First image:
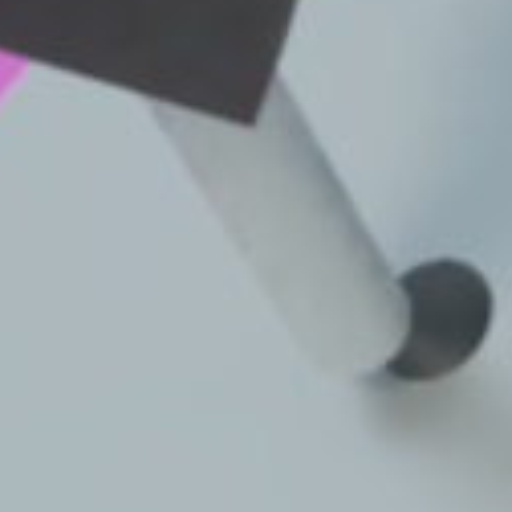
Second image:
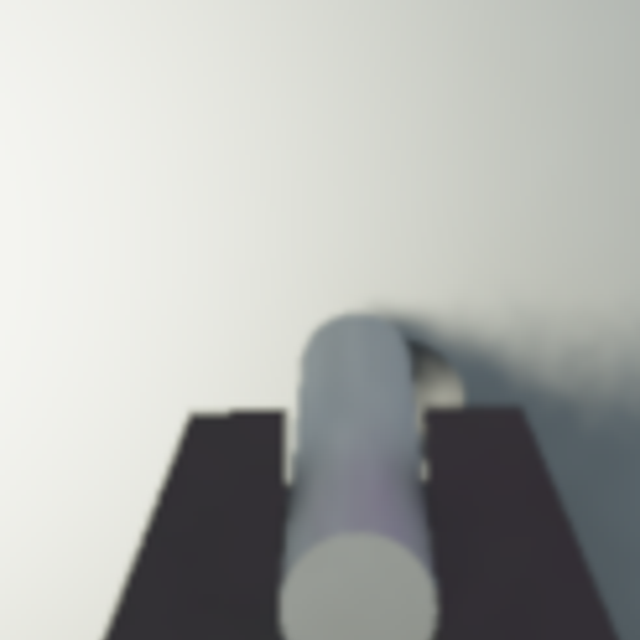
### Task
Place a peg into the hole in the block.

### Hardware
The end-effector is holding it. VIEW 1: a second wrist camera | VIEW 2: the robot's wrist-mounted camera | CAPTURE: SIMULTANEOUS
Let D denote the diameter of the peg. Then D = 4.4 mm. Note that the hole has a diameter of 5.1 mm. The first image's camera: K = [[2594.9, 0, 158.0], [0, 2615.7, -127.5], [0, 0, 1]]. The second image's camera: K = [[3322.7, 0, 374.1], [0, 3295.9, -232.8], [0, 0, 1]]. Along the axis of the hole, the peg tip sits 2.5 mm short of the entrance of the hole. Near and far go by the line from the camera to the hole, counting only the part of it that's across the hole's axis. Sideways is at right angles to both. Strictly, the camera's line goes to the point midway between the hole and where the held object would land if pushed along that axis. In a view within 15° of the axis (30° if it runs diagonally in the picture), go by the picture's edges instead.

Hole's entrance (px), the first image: [431, 319]
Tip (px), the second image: [354, 367]
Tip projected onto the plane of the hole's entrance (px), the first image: [384, 355]
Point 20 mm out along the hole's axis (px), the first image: [169, 27]
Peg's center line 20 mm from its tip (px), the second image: [356, 476]
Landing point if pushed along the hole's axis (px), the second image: [359, 363]
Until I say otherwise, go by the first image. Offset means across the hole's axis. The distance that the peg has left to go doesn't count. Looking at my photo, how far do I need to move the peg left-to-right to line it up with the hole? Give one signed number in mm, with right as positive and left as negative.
+2 mm
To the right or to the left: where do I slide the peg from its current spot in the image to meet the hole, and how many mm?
To the right, 2 mm
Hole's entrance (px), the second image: [399, 402]
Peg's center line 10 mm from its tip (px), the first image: [262, 170]
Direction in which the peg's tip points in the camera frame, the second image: [-0.01, 0.00, 1.00]
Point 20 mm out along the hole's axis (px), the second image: [365, 444]
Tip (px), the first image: [354, 324]
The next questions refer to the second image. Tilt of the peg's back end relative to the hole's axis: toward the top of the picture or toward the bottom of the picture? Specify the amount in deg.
7° down
